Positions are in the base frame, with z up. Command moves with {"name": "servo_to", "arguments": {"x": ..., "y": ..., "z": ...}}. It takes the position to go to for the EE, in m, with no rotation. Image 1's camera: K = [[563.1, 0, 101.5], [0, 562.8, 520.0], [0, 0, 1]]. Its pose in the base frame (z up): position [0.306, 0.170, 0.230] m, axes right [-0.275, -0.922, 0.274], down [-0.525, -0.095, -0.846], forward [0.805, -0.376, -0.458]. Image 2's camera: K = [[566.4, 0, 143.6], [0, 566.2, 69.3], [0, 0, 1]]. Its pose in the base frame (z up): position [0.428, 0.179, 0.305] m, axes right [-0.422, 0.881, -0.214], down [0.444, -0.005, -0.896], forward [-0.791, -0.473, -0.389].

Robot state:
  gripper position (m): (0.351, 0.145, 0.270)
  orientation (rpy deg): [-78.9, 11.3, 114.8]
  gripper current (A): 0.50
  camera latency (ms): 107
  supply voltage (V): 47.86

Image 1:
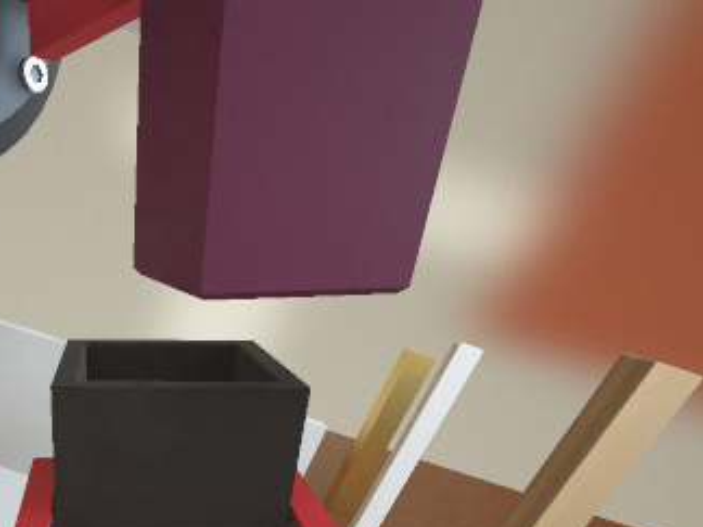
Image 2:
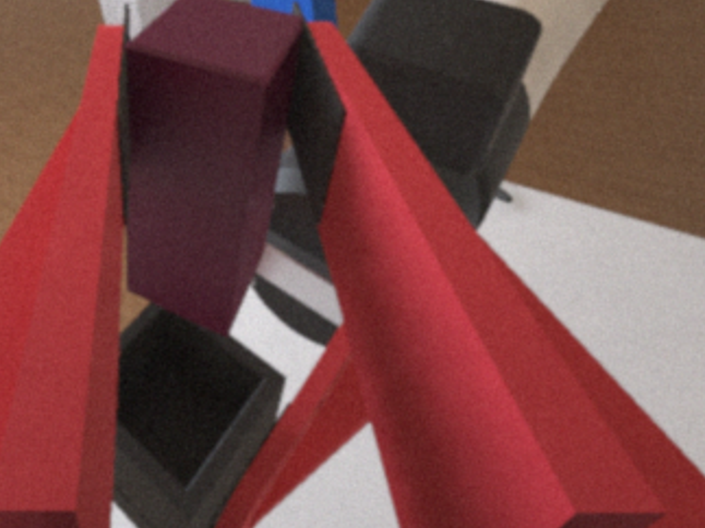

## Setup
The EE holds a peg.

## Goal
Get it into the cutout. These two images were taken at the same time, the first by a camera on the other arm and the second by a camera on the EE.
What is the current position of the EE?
(0.351, 0.145, 0.270)
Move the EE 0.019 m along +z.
{"name": "servo_to", "arguments": {"x": 0.351, "y": 0.145, "z": 0.289}}
